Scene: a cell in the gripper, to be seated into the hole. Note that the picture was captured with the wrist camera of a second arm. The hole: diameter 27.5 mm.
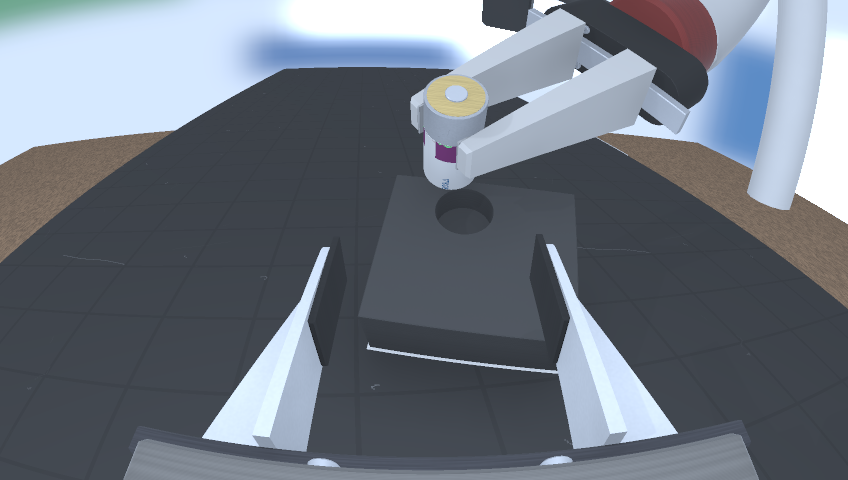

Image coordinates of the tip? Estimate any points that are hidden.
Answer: (450, 167)
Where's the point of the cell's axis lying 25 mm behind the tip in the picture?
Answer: (452, 135)
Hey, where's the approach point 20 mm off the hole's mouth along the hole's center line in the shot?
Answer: (466, 181)
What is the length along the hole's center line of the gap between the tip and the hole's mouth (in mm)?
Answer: 6.7 mm
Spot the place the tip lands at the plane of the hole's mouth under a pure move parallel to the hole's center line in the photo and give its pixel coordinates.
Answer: (450, 177)
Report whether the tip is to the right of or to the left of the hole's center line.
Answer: Left
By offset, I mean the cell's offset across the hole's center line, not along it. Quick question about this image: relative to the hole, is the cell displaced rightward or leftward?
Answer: It's displaced leftward.
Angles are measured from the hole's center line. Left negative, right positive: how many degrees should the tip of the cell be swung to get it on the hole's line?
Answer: 3°
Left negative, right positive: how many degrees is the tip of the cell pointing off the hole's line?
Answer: -3°
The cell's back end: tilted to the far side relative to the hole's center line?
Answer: No
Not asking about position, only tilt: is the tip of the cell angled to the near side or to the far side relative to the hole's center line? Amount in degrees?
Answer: Far side, 9 degrees
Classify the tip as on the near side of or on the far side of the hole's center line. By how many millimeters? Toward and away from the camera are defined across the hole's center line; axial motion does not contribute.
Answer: Far side, 21.1 mm
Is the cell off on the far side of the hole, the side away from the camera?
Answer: Yes
